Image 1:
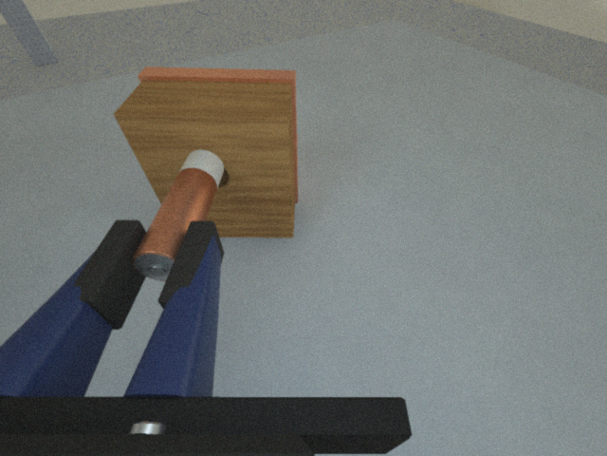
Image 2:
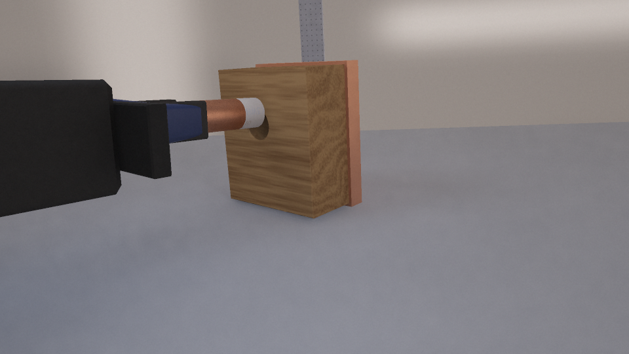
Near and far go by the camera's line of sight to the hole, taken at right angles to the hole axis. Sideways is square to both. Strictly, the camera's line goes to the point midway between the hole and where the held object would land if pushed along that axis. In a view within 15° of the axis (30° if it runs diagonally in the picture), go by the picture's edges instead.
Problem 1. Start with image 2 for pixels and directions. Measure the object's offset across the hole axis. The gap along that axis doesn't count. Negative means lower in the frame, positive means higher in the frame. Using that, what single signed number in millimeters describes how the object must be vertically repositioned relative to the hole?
-6.2 mm
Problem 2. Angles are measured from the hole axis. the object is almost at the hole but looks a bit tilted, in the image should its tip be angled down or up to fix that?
its tip should be angled up.
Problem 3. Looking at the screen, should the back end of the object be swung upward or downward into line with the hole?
downward
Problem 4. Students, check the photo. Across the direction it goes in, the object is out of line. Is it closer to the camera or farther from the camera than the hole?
Closer
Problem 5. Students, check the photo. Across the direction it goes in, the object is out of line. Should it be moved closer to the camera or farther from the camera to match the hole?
Farther
